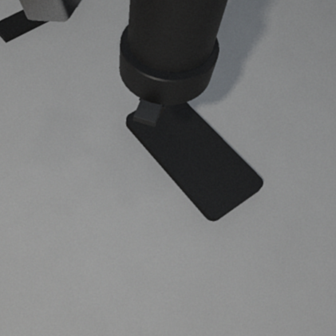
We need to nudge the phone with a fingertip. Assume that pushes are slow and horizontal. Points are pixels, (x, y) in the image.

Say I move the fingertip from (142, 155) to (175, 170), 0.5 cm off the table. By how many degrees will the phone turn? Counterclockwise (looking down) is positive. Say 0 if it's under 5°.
9
